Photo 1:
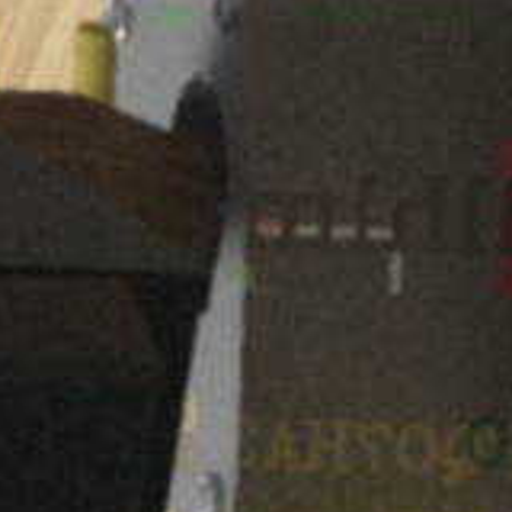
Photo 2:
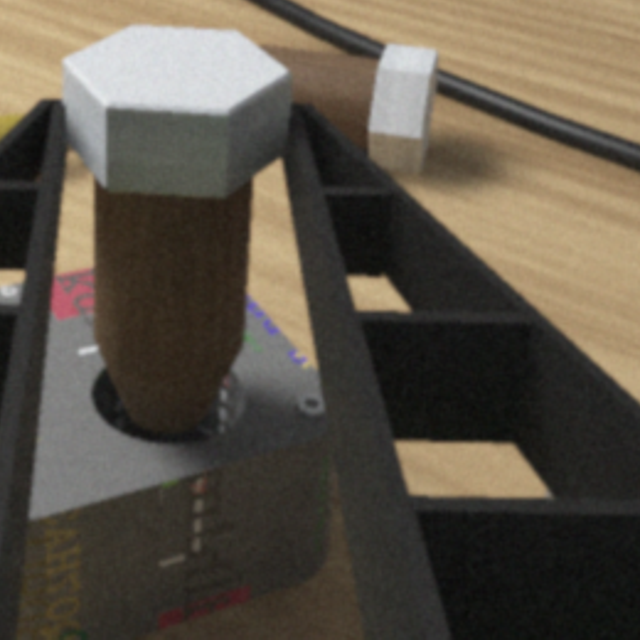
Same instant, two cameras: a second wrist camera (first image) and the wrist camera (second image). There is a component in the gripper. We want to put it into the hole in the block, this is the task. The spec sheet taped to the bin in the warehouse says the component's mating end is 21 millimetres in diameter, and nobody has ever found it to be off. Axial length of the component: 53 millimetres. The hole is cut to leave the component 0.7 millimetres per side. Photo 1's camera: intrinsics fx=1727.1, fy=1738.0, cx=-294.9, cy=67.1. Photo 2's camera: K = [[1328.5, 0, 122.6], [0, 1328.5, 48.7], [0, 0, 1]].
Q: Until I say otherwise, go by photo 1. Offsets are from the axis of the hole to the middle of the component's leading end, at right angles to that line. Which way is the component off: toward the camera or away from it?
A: Toward the camera, 3 mm.
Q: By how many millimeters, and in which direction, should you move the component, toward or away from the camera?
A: 3 mm away from the camera
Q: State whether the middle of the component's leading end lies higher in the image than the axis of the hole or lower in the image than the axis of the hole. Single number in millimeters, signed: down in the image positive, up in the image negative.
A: 2
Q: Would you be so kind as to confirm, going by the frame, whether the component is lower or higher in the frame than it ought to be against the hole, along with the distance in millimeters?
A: Lower, 2 mm
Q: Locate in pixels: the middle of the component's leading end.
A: (200, 202)
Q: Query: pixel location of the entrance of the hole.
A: (194, 184)
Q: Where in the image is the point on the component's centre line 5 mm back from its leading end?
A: (150, 200)
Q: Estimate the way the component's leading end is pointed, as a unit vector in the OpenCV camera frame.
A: [1.00, 0.04, 0.00]
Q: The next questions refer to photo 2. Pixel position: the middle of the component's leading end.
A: (166, 406)
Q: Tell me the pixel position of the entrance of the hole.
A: (168, 393)
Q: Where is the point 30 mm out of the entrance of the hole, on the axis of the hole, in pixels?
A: (173, 212)
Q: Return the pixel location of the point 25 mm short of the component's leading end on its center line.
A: (171, 255)
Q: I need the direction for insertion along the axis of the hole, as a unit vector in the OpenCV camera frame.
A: [-0.01, 0.92, 0.39]
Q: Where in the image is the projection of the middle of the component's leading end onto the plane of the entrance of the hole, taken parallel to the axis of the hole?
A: (166, 407)
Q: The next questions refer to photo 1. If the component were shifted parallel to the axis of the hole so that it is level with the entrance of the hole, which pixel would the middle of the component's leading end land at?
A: (201, 202)
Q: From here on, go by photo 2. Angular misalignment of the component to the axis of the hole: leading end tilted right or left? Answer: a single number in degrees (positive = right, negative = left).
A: 0.0
